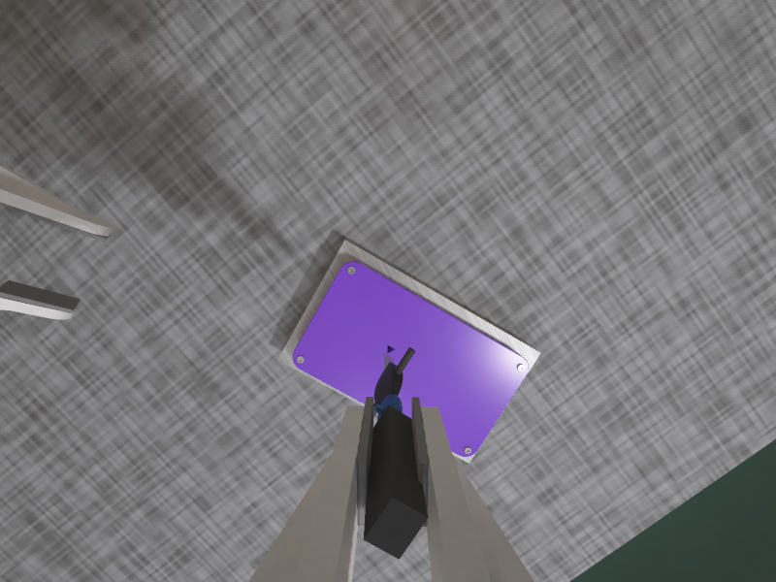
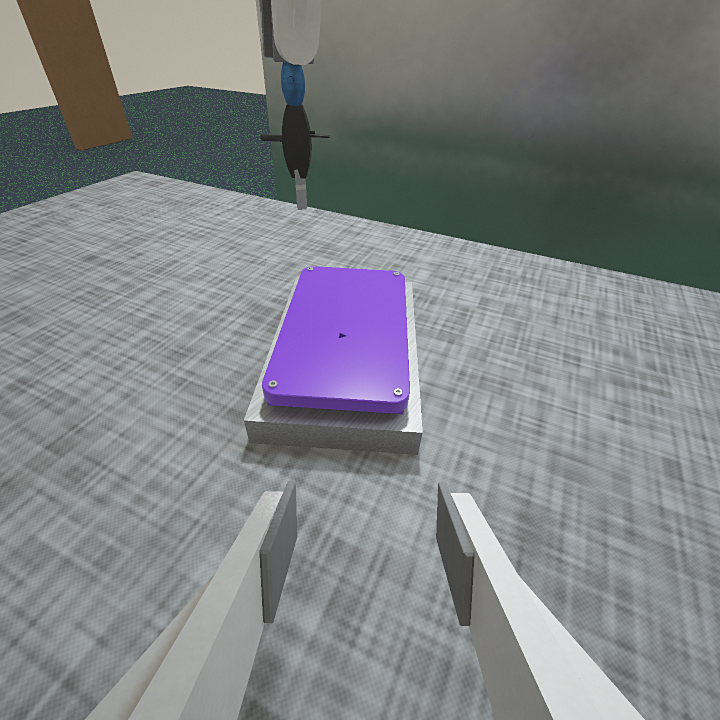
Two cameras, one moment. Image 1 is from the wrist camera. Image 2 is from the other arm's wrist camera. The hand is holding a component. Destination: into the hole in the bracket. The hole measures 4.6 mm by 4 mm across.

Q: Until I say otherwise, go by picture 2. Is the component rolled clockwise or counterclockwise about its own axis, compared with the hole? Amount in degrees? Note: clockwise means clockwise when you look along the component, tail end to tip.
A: Hard to tell from this view: somewhere between 28 deg clockwise and 5 deg counterclockwise. A closer look or another angle would help.
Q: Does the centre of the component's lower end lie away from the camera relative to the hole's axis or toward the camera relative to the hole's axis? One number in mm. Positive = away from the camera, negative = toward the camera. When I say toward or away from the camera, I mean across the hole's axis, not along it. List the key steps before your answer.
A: Picture 2: tip at [301, 208], hole at [341, 335]
Picture 1: tip at [387, 358], hole at [389, 349]
Let g be the gap along the axis, d the offset away from picture 2's camera, and s the offset to the right in picture 2
s ≈ -15.8 mm
In picture 2 it looks 48.1 mm out along the axis: 0.79 g + 0.61 d + 0.03 s = 48.1
In picture 1 it looks -1.2 mm across the axis (right is positive): 0.9 d - 0.44 s = -1.2
Solving: g = 68.5 mm, d = -9.1 mm
Answer: -9.1
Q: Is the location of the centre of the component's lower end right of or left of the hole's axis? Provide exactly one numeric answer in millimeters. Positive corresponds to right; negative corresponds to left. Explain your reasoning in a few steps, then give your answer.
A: Tip at [301, 208], hole at [341, 335]
Gap along the axis ≈ 68.3 mm
Pushed straight in, it lands at [310, 347]
Its miss has a component of 31.4 px left
Scale that way ≈ 1.99 px/mm
Offset = 31.4 / 1.99 = 15.8 mm
Answer: -15.8
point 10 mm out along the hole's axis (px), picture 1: [390, 355]
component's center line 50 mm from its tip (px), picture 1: [391, 437]
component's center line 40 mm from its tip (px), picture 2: [292, 80]
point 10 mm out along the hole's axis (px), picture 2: [341, 319]
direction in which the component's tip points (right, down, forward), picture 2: [-0.03, 0.75, 0.66]
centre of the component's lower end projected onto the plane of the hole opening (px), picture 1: [385, 316]
